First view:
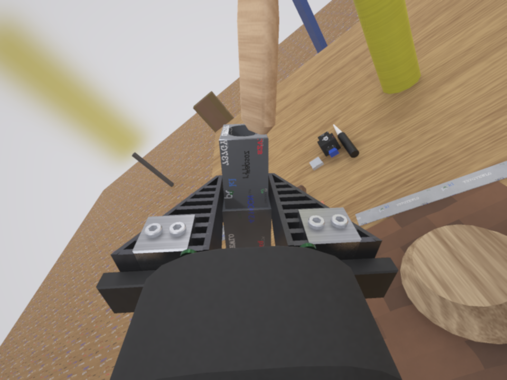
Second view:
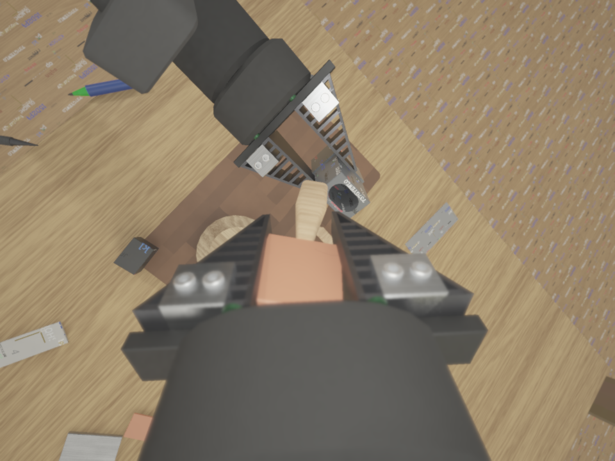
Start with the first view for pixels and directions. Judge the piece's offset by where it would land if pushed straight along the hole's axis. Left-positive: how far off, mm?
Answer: -6.5 mm

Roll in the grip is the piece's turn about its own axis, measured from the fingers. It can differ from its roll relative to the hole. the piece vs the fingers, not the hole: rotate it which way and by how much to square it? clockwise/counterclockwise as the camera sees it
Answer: counterclockwise, 9.8°

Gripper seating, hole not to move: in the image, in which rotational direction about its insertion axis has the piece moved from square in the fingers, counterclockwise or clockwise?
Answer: Clockwise

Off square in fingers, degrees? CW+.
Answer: +9.8°

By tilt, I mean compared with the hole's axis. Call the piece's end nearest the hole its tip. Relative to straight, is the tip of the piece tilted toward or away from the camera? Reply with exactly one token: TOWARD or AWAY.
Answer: AWAY

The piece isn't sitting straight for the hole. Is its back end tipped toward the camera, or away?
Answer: Toward

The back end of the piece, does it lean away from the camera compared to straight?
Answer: No

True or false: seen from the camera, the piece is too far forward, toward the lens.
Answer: True

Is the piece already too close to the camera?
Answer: Yes

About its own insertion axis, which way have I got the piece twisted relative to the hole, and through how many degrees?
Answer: Counterclockwise, through 38.4 degrees.
